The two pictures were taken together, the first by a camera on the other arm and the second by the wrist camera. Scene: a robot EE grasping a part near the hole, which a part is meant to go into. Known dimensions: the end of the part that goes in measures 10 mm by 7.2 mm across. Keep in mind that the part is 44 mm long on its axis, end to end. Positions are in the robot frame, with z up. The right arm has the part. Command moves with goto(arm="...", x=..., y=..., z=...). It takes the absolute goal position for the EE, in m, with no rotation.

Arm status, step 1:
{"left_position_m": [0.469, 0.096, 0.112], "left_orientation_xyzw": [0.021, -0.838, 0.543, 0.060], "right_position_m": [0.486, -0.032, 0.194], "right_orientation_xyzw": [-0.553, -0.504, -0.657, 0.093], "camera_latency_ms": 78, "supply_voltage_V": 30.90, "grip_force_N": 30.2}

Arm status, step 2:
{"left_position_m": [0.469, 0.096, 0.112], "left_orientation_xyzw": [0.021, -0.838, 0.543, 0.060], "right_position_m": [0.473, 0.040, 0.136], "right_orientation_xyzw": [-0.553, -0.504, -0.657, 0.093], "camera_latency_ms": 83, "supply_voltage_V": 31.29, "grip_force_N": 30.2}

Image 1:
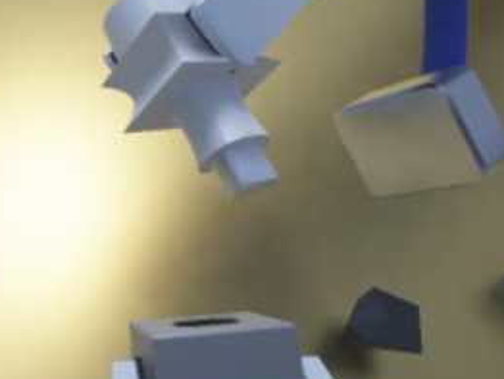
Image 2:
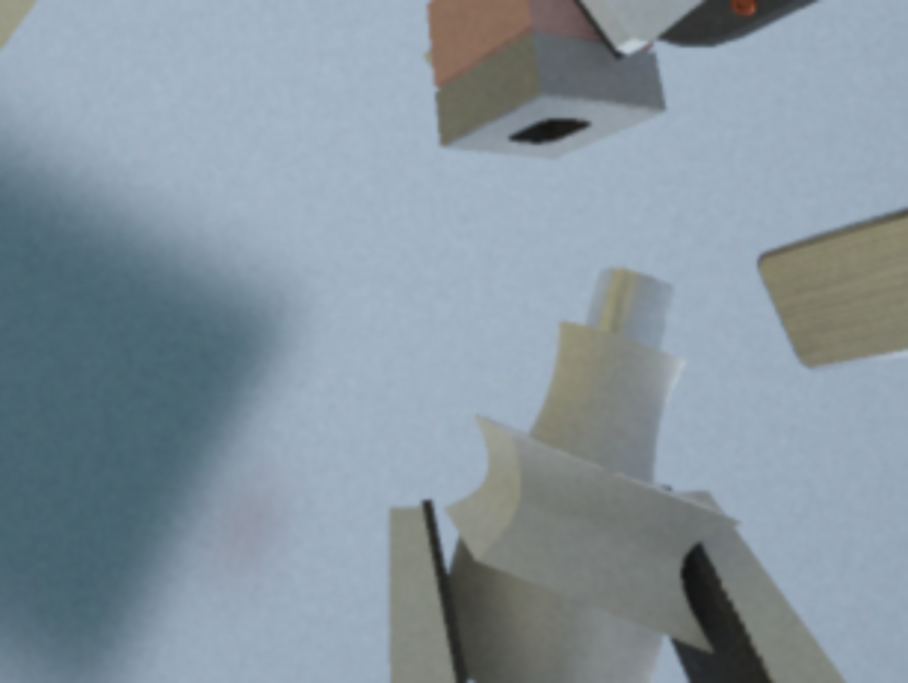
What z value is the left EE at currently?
0.112 m
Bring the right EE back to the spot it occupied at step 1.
goto(arm="right", x=0.486, y=-0.032, z=0.194)
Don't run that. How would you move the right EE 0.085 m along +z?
goto(arm="right", x=0.473, y=0.040, z=0.221)
